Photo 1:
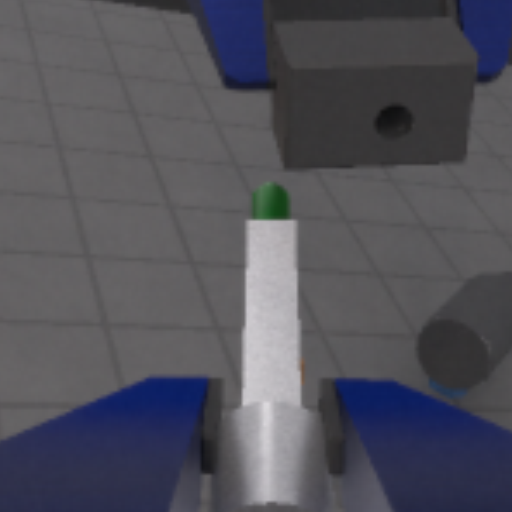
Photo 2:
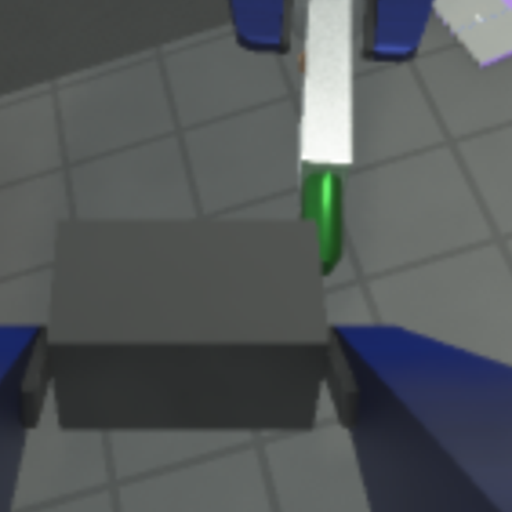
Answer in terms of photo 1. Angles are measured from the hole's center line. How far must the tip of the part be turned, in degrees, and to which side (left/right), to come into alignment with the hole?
7 degrees, left
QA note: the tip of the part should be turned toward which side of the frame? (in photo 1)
Left
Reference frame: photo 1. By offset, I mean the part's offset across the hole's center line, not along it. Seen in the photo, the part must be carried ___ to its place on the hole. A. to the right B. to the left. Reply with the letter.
A
